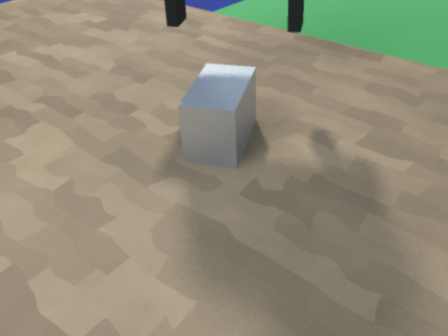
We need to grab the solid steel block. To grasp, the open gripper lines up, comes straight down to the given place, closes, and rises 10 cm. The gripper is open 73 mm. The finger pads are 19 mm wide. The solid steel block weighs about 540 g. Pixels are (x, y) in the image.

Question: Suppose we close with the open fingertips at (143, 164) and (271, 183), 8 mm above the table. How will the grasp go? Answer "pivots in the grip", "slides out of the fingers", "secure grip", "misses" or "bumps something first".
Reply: misses
